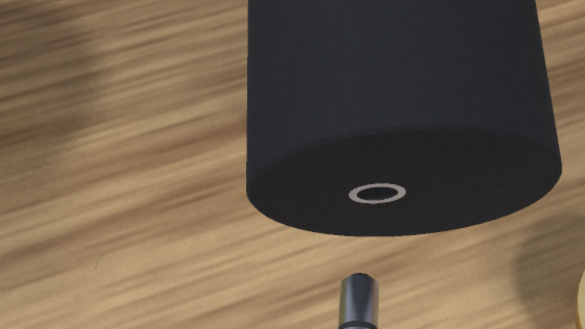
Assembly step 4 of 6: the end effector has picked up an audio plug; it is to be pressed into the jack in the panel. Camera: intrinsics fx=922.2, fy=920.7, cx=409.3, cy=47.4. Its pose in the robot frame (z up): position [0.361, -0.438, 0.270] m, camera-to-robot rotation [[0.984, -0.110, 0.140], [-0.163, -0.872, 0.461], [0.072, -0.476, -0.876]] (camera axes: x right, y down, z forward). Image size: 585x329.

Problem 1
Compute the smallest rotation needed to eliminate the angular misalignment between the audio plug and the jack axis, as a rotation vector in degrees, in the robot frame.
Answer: [16, -1, 5]

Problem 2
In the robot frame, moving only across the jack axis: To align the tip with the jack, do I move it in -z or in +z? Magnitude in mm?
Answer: 5 mm +z

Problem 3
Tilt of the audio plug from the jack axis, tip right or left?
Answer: right

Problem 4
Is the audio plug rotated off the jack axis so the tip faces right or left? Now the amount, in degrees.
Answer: 4 deg right

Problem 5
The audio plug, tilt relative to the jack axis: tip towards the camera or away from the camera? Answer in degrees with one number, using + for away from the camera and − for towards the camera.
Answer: 17

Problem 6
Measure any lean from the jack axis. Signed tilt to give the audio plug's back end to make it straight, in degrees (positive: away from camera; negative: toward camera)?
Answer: +17°

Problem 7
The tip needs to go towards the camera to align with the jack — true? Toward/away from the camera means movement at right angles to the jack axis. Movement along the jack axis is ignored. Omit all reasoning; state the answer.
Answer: yes

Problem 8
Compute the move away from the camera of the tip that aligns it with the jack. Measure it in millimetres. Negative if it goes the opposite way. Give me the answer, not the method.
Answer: -4

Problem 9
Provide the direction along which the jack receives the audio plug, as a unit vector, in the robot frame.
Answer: [0.09, 1.00, 0.00]

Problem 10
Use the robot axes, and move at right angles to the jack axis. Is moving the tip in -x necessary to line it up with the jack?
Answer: no
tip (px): x=359, y=280
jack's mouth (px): x=377, y=193
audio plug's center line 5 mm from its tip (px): x=358, y=307
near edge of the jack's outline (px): x=377, y=186
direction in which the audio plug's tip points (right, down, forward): [0.00, -0.71, 0.70]
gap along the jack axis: 13 mm
